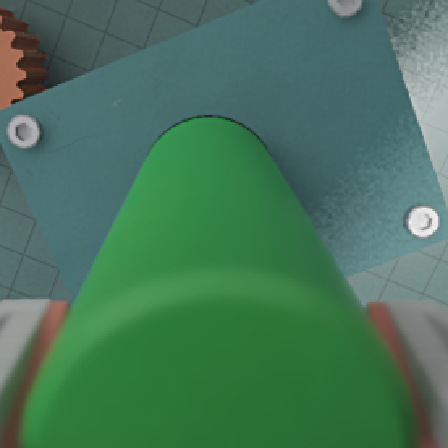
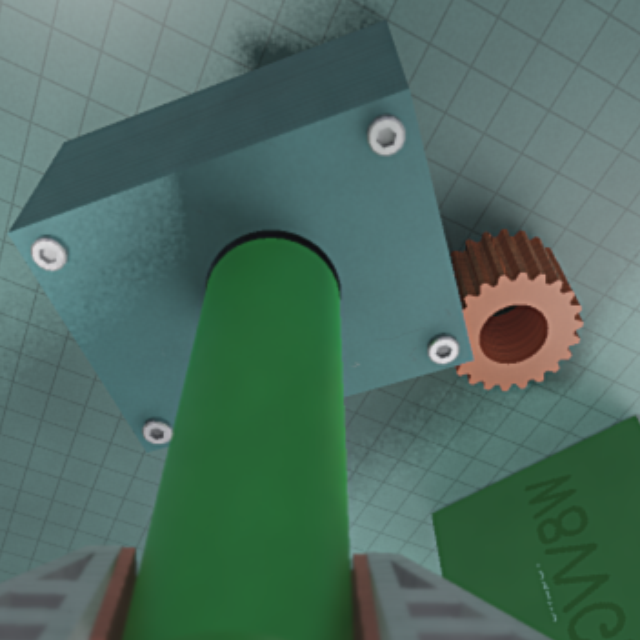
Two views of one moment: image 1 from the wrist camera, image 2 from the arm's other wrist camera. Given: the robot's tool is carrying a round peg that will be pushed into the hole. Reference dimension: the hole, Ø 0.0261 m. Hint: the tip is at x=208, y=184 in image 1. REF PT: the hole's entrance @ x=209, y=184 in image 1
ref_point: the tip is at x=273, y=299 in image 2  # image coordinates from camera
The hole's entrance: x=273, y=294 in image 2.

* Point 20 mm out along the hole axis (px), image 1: x=207, y=203
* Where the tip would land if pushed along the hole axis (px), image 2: x=273, y=295
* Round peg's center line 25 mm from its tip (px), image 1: x=210, y=215
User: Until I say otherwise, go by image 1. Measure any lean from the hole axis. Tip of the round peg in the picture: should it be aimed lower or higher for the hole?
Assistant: lower
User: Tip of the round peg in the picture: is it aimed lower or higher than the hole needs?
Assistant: higher
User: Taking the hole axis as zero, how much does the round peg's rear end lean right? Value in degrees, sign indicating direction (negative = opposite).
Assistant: 1
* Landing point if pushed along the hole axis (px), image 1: x=208, y=183
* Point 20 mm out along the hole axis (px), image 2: x=270, y=351
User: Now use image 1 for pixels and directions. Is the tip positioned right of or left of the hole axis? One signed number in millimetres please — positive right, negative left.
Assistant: 0.0
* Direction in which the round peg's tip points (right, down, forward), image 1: [-0.02, -0.24, 0.97]
